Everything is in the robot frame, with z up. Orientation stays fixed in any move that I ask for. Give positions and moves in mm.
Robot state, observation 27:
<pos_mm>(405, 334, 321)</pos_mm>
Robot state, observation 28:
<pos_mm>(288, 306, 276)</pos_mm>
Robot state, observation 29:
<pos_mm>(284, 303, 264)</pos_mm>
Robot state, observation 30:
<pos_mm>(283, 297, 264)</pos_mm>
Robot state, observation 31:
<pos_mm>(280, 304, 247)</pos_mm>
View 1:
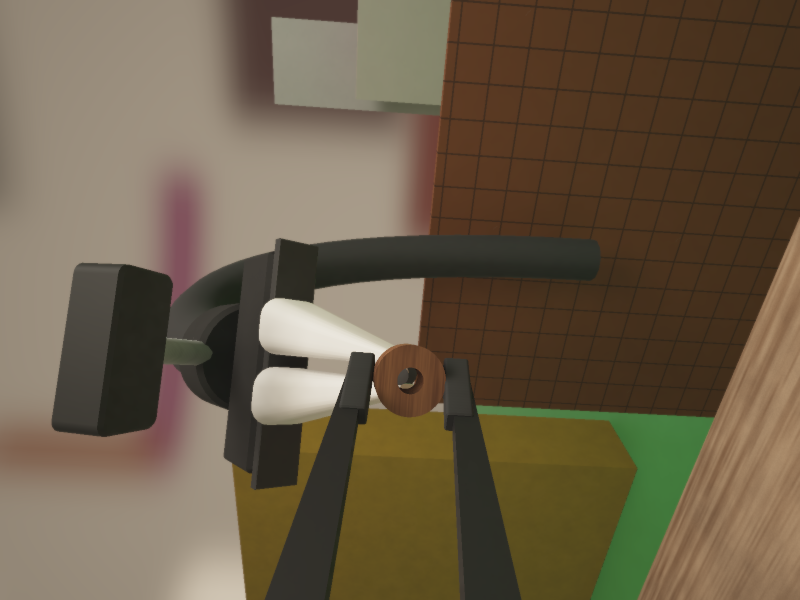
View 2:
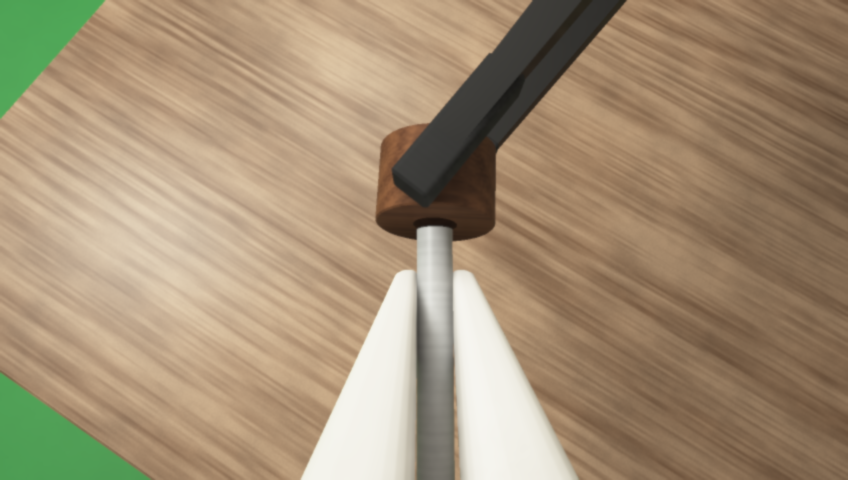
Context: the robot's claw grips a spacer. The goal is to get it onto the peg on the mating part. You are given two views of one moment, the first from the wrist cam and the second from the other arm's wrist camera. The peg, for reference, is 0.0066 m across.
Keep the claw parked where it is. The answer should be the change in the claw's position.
(0, 0, 0)
